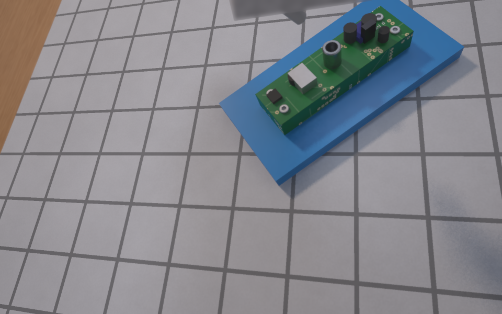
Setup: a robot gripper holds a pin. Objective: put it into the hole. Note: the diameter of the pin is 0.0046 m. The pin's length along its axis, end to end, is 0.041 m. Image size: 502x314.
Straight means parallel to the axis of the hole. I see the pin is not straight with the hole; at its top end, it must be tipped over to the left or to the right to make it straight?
It must be tipped to the right.
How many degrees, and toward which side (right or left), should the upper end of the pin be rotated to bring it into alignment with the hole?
33.7° to the right
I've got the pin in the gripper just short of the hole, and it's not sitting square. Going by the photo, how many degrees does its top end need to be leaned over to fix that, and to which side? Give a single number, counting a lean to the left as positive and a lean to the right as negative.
-33.7°
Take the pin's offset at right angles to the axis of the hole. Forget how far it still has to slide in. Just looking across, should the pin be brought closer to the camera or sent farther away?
farther away
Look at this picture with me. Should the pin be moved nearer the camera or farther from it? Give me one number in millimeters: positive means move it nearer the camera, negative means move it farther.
-8.9 mm
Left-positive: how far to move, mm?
-9.4 mm
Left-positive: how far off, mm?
9.4 mm
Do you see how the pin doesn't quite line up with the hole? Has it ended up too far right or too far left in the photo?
It's ended up too far left.
